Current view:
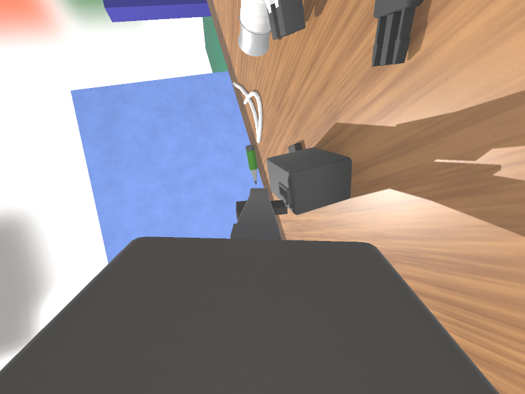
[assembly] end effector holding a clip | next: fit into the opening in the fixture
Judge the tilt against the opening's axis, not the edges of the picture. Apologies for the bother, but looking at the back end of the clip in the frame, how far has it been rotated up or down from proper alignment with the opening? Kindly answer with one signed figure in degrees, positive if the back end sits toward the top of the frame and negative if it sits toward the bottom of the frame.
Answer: +11°
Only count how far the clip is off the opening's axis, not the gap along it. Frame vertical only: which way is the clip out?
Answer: Toward the bottom
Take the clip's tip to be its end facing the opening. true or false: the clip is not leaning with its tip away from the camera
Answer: true
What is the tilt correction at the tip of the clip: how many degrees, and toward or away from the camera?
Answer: 6° away from the camera
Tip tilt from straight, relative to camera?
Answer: 6° toward the camera.
